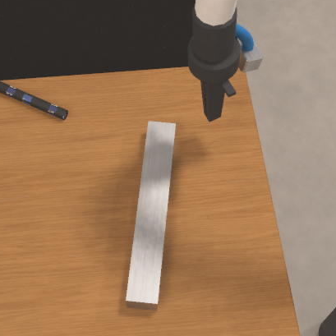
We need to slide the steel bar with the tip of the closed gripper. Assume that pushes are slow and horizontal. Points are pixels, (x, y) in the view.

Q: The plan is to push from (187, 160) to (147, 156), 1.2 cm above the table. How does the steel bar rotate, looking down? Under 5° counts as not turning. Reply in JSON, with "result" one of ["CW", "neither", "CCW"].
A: {"result": "CCW"}
